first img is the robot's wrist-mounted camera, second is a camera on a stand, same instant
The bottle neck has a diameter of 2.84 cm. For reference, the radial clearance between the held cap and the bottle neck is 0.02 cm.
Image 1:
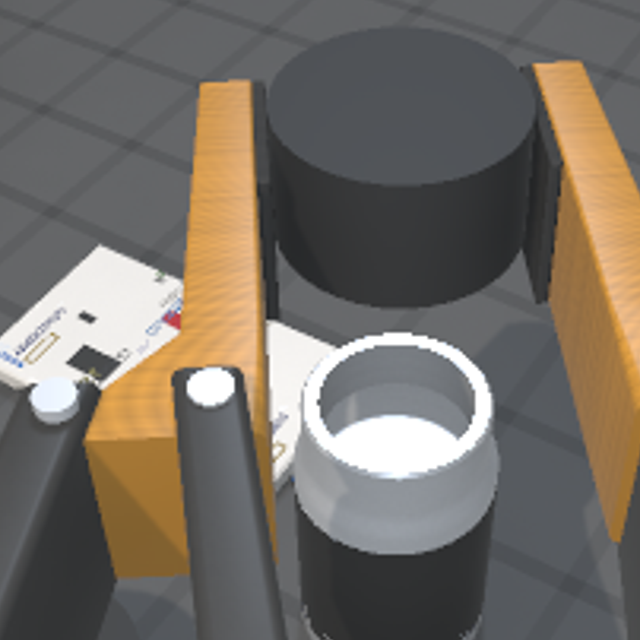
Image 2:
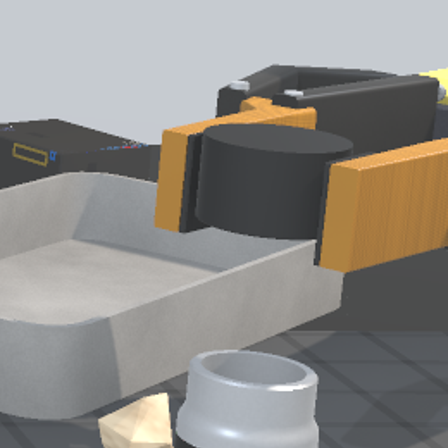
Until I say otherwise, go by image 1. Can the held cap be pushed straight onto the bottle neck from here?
Yes. It's lined up and straight, so guide it straight on.
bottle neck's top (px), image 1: (397, 400)
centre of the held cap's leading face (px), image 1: (399, 222)
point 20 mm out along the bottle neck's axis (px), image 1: (398, 302)
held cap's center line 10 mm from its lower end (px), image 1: (400, 161)
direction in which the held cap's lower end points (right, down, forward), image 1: [0.06, 0.75, 0.66]
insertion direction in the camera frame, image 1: [0.06, 0.75, 0.66]
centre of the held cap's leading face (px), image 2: (268, 222)
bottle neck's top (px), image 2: (253, 368)
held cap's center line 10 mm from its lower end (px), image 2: (273, 179)
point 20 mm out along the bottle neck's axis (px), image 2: (262, 283)
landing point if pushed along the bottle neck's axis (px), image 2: (253, 368)
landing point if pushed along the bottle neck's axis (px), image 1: (397, 400)
